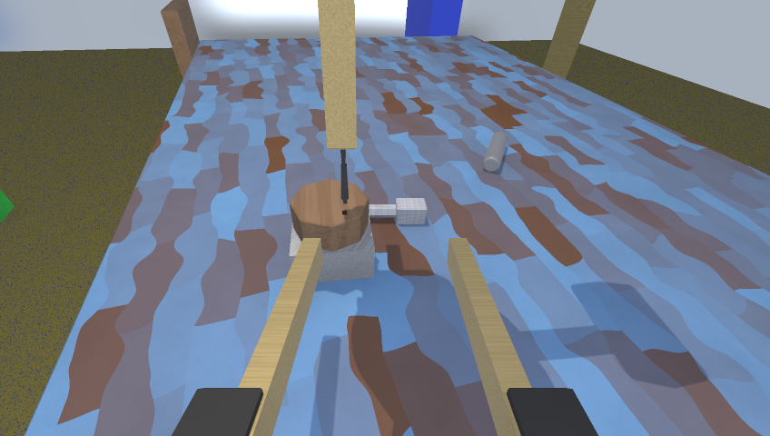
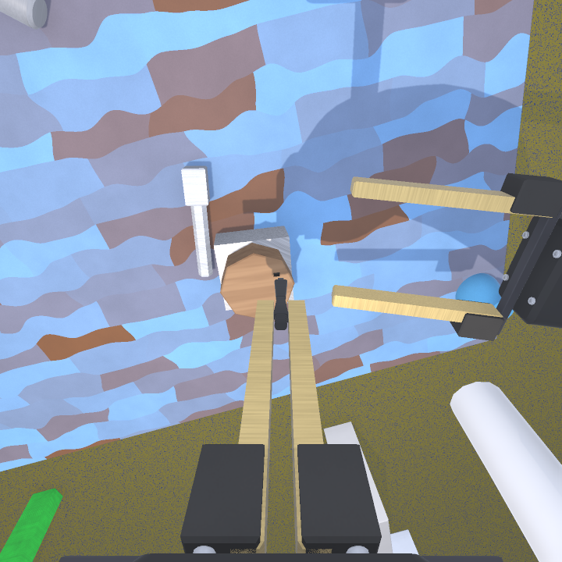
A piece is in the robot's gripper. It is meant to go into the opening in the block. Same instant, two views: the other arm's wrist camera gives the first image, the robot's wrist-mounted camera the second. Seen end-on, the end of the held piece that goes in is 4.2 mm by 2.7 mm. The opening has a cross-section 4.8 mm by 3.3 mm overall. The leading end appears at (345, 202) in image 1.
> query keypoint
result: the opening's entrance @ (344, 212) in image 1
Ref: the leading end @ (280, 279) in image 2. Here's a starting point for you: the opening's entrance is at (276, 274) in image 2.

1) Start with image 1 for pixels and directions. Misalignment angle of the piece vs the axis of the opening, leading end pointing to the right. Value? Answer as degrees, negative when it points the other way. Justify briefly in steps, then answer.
Leading end at (345, 202)
30 mm back along its center line: (343, 160)
If it were straight, that would be at (343, 163)
The difference has a component of 0.0 px to the left
At about 1.63 px/mm, that's 0.0 / 1.63 = 0.0 mm
Its tail end leans asin(0.0 / 30) = 0° that way
Answer: 0
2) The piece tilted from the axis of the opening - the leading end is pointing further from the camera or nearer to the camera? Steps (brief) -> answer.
If it were straight, the piece would be seen about 52° from end-on
It's seen about 59° from end-on
Its tail end leans 59 - 52 = 7° further from the camera, so its leading end points nearer to the camera
Answer: Nearer
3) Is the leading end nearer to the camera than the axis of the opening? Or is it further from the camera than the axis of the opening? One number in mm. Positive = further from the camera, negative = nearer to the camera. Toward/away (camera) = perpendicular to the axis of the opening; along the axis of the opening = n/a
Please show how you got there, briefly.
Image 1: leading end at (345, 202), opening at (344, 212)
Image 2: leading end at (280, 279), opening at (276, 274)
Let g be the gap along the axis, d the offset away from image 1's camera, and s the offset to the right in image 1
s ≈ 0.7 mm
In image 1 it looks 6.9 mm out along the axis: 0.77 g + 0.63 d = 6.9
In image 2 it looks 2.0 mm across the axis (right is positive): -0.98 d + 0.18 s = 2.0
Solving: g = 10.5 mm, d = -1.9 mm
Answer: -1.9
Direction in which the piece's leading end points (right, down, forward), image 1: [-0.03, 0.84, 0.55]
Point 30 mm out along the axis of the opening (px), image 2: (281, 293)
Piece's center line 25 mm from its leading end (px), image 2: (280, 296)
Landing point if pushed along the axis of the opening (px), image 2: (279, 273)
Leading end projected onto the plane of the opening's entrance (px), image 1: (345, 214)
